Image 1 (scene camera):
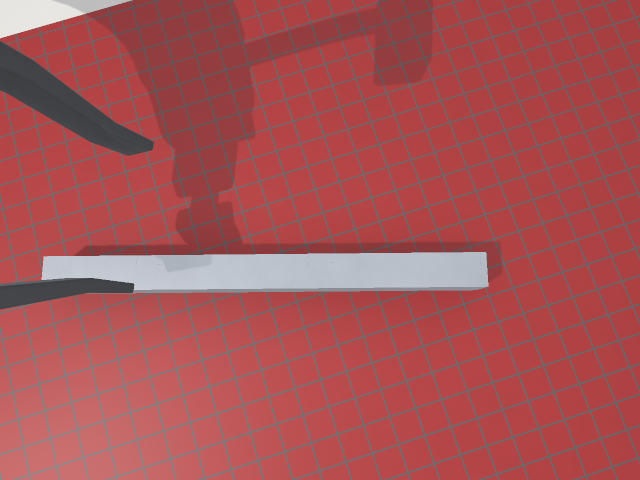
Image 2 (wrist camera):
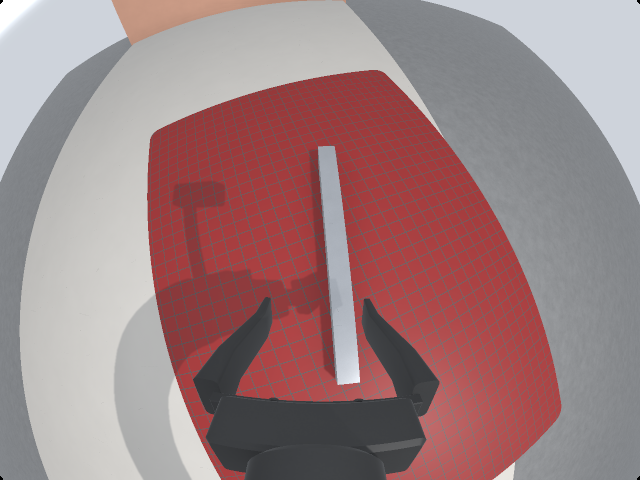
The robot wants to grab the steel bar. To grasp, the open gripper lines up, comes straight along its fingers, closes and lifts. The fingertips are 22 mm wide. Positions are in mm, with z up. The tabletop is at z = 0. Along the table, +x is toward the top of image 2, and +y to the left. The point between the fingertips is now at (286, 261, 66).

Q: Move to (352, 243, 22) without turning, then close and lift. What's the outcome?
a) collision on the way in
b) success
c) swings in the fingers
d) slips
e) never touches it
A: b

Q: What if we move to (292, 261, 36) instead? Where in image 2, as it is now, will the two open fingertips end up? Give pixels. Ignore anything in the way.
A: (278, 306) and (356, 307)

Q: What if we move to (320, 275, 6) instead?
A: (270, 281) and (336, 282)

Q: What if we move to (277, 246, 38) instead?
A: (294, 324) and (373, 324)

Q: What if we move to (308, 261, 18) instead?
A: (281, 291) and (352, 292)

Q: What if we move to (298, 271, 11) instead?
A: (271, 302) and (341, 303)

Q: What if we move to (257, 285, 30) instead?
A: (251, 344) and (328, 348)

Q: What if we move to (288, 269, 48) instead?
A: (265, 309) and (348, 311)

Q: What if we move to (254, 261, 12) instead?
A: (281, 348) and (353, 349)
